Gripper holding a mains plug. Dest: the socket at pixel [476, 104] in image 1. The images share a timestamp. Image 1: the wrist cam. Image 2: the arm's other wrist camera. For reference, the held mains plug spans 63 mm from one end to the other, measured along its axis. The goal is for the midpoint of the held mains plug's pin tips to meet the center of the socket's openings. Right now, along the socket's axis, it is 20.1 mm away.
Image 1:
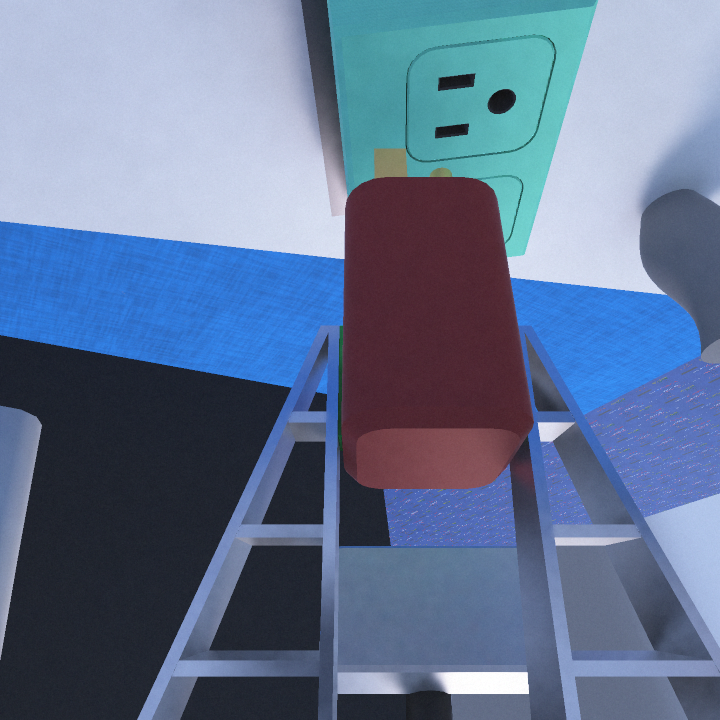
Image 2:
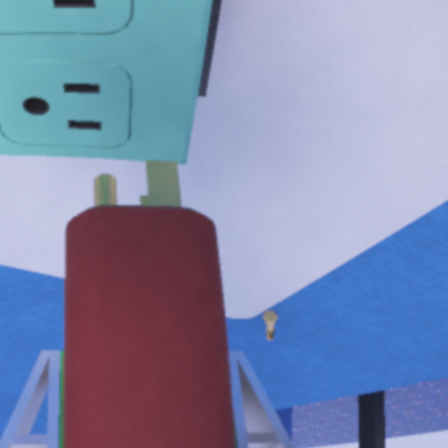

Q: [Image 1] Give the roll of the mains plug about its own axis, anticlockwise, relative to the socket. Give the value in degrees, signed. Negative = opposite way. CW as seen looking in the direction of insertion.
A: -3
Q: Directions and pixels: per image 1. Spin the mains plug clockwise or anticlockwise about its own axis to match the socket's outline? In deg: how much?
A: Anticlockwise, 3°
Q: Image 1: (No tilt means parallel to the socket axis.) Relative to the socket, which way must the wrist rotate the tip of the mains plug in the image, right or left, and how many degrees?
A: Left, 6 degrees
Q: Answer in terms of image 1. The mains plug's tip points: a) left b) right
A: b
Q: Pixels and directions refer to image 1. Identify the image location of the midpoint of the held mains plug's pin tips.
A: [412, 174]
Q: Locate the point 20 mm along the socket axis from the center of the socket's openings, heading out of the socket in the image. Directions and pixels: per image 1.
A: [495, 165]
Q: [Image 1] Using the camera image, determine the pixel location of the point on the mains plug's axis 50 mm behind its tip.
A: [426, 385]
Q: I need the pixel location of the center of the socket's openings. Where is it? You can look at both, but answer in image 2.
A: [61, 106]
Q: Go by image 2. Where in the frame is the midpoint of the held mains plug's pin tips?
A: [133, 179]
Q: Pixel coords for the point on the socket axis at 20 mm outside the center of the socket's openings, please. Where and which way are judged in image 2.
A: [49, 173]
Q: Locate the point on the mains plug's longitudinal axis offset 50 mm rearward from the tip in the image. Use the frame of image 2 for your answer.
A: [143, 414]
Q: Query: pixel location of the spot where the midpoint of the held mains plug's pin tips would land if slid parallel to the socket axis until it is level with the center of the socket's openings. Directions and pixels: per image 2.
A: [138, 110]
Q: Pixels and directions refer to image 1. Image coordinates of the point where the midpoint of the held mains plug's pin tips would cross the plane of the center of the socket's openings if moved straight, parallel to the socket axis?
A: [399, 113]
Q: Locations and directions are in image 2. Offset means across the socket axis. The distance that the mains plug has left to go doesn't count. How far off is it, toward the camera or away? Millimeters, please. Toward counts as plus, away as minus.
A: +1.8 mm
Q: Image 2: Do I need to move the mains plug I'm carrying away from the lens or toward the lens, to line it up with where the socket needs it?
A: I need to move it away from the lens.
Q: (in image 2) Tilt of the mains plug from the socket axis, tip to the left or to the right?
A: Left
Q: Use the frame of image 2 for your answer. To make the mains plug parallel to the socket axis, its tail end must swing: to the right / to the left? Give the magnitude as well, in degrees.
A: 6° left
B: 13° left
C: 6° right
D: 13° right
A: A
